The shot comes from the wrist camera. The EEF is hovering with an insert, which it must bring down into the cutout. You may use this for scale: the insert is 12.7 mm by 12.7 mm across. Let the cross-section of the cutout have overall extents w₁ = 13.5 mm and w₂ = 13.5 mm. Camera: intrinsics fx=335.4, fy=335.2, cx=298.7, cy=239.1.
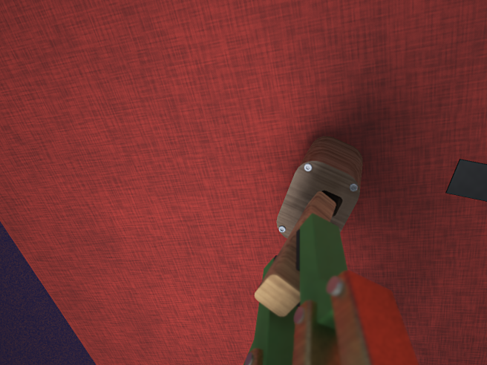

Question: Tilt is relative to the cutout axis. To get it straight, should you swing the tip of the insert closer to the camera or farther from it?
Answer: closer

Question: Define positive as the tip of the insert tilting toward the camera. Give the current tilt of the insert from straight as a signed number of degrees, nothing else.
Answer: -5

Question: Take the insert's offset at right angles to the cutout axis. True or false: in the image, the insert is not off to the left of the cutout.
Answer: False

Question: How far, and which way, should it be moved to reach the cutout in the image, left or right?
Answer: 3.3 mm right

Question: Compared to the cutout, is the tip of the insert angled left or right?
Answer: Right.

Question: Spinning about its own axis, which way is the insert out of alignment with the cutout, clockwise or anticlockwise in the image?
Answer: It's out clockwise.

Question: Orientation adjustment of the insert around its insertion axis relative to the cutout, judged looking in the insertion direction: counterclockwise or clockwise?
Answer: counterclockwise
